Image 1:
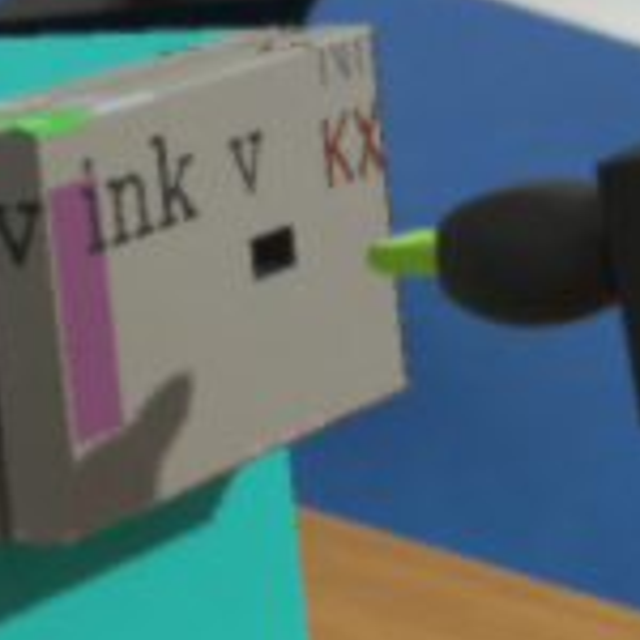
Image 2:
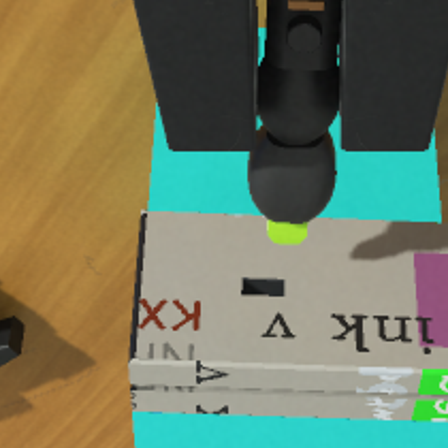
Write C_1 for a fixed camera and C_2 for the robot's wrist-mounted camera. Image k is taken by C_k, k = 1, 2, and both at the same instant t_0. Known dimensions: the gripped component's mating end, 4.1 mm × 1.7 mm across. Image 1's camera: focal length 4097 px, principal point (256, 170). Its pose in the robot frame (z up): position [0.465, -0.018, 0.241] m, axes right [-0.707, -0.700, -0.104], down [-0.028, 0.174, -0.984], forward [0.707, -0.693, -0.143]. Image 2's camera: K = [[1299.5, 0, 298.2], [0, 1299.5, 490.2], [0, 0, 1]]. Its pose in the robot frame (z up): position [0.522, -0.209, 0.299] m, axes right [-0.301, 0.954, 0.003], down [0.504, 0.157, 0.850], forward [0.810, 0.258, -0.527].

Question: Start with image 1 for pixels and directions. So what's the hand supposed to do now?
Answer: Shift the gripped component 2.2 mm away from the camera. Then slide it straight in.

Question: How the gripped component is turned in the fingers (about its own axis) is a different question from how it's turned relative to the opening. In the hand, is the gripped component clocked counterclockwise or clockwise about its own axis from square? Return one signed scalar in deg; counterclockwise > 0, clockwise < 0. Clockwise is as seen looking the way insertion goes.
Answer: 0
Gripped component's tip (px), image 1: (378, 253)
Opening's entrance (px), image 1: (273, 252)
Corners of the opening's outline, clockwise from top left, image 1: (250, 240), (291, 225), (295, 264), (254, 280)
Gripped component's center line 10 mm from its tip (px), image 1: (539, 252)
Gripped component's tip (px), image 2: (286, 240)
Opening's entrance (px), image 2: (263, 287)
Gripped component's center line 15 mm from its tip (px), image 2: (294, 132)
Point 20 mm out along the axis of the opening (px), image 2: (271, 152)
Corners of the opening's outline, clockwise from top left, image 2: (242, 278), (284, 279), (284, 295), (242, 294)
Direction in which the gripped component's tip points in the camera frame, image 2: [-0.06, 0.53, 0.85]
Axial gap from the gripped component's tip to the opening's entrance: 8.1 mm
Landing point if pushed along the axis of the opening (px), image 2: (282, 290)
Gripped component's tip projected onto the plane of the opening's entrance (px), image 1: (253, 253)
